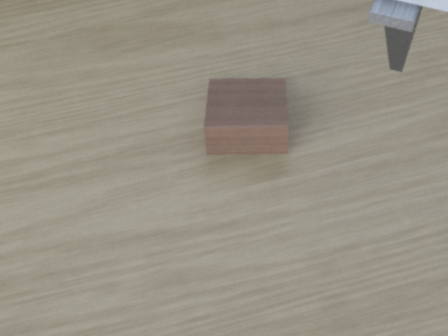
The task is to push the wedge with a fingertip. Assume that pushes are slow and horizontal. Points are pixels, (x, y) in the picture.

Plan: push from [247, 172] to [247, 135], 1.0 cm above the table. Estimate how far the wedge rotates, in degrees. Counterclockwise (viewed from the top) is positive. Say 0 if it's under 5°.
0
